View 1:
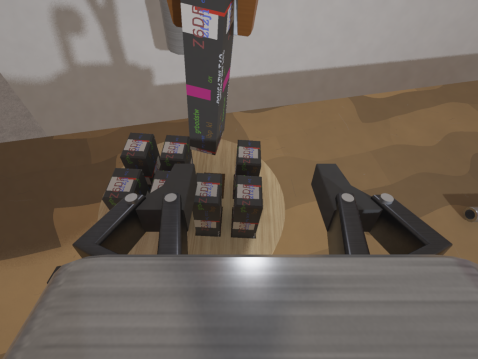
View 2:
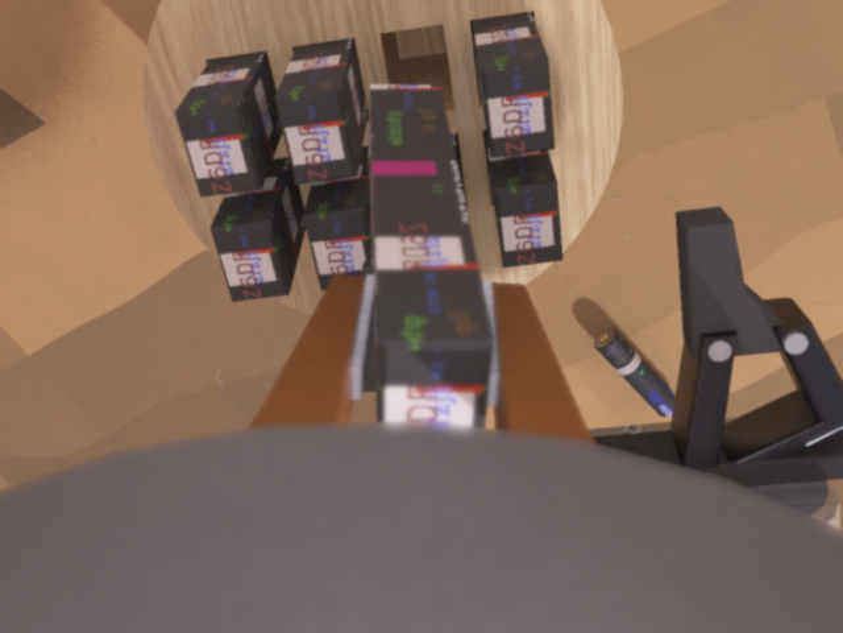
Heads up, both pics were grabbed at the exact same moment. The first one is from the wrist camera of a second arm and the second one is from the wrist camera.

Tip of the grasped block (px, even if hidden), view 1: [207, 140]

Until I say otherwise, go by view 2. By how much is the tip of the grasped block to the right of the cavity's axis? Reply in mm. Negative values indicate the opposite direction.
-2.7

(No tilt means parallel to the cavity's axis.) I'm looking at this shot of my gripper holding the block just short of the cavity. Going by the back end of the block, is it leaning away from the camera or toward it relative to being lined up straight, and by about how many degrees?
Away from the camera, 2.4°

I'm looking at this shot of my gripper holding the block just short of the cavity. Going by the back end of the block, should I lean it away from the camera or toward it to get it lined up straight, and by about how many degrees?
Toward the camera, 2.4°
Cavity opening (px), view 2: [418, 72]
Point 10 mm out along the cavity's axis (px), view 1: [213, 176]
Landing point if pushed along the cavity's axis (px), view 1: [210, 183]

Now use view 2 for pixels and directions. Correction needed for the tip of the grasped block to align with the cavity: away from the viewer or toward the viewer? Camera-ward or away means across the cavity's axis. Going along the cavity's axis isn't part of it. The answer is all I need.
Away

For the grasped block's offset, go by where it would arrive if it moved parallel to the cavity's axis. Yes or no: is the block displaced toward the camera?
Yes
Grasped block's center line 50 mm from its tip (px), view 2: [417, 257]
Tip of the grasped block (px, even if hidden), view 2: [403, 130]

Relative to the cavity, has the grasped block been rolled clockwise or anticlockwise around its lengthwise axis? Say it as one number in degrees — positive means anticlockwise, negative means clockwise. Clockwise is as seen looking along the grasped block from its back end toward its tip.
-10.4

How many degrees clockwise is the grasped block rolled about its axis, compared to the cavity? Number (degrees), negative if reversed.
10.4
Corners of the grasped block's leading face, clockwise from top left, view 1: [202, 126], [222, 131], [214, 154], [192, 149]
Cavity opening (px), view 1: [213, 185]
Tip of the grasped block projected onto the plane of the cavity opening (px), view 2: [407, 69]
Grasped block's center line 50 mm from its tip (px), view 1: [209, 53]
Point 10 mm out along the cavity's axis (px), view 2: [417, 85]

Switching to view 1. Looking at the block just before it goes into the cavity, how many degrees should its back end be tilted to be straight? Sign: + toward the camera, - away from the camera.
-3.5°

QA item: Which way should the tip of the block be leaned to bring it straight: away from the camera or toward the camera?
The tip should be leaned 3.5° toward the camera.
